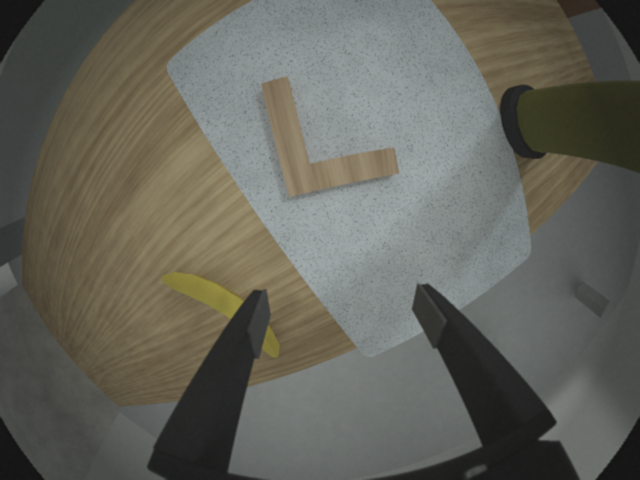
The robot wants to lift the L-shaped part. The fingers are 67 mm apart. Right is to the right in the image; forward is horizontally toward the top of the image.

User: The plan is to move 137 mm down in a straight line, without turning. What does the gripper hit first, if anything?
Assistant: The table
